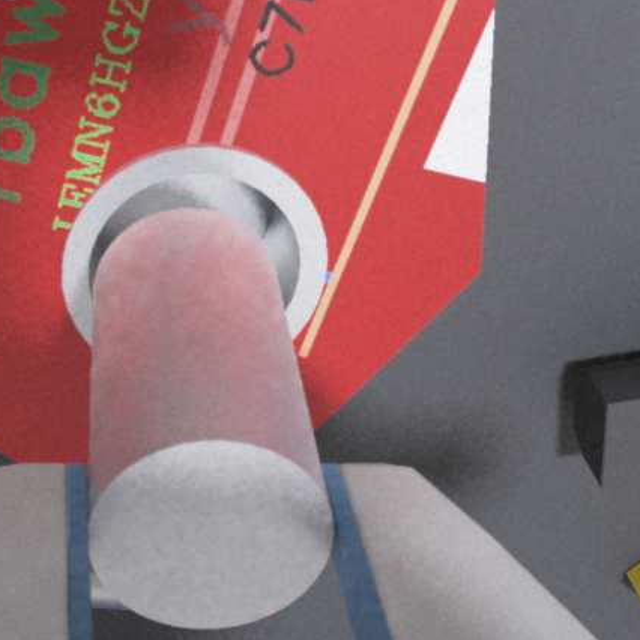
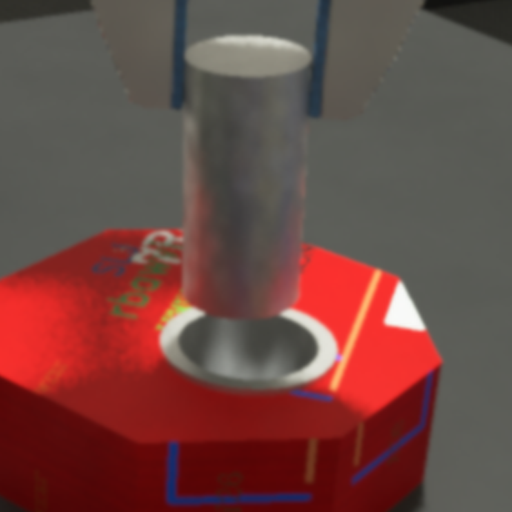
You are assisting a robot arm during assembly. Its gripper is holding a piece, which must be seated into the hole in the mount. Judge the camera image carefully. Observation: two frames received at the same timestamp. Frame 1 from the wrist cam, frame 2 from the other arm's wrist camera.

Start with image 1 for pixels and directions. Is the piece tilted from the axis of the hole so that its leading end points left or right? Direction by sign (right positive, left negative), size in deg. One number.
2
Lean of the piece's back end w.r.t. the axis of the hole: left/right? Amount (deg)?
left, 2°
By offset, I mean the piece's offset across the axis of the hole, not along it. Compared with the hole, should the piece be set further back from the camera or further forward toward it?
Further back
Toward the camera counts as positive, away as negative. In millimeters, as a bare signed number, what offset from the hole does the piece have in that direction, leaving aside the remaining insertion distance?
3.0
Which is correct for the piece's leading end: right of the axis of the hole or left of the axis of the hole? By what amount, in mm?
left, 1.6 mm
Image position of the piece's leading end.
[184, 292]
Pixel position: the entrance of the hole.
[193, 273]
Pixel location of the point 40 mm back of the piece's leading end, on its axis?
[203, 486]
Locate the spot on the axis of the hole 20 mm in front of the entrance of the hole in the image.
[208, 351]
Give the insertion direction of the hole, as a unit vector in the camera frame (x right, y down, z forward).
[0.00, -0.60, 0.80]
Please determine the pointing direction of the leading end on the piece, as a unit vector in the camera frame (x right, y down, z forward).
[0.04, -0.60, 0.80]
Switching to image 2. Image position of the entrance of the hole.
[248, 342]
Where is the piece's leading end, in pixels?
[240, 292]
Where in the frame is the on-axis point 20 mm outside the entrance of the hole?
[255, 253]
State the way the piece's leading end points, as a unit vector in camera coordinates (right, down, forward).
[-0.01, 0.87, 0.49]
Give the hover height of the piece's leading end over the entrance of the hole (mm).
10.0 mm
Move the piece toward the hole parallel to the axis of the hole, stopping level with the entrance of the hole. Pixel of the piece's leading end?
[237, 335]
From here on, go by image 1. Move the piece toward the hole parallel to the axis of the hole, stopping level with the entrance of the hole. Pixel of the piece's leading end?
[178, 256]
